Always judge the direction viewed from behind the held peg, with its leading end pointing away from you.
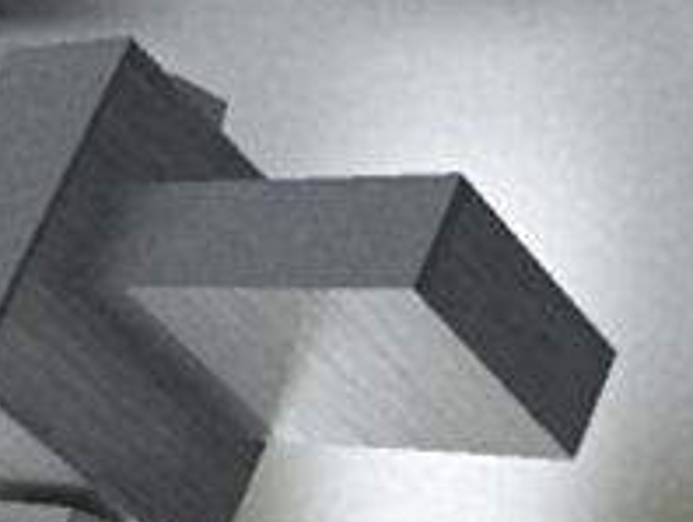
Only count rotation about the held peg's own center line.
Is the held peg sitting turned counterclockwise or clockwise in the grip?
counterclockwise
